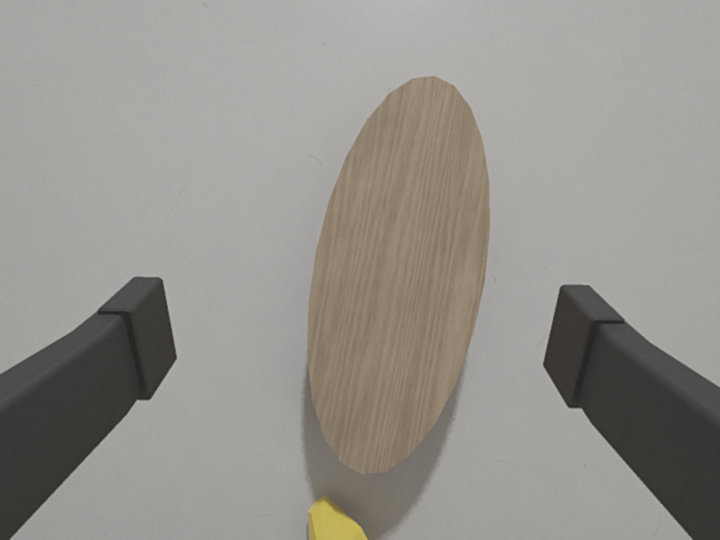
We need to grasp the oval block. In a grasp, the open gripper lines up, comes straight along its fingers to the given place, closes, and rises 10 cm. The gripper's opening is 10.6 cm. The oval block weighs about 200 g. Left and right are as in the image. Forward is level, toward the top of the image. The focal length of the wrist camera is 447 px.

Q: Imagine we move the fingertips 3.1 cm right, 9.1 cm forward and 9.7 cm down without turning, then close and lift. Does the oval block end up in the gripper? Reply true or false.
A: true

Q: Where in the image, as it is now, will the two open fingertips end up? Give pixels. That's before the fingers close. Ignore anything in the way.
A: (318, 140) and (524, 143)
